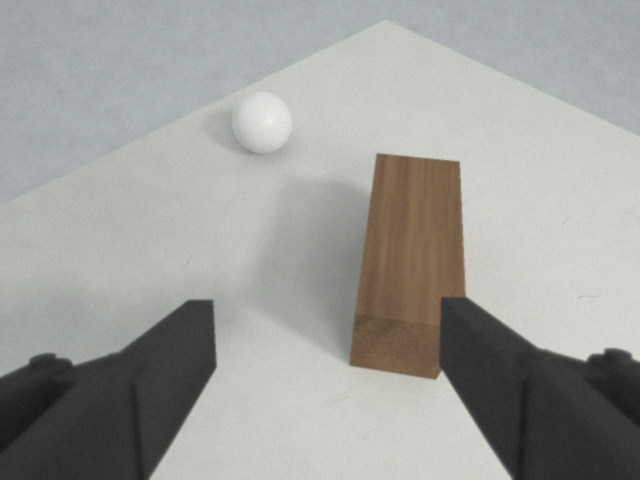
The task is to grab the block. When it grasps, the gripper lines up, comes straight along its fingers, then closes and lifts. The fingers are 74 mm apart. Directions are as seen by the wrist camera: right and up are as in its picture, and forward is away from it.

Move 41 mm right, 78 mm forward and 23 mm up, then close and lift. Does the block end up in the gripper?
Yes

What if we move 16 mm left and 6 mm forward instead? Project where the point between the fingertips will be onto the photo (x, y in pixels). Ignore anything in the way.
[278, 329]

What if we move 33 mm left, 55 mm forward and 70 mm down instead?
[253, 458]

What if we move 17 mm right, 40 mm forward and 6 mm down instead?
[365, 325]

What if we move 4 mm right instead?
[339, 333]
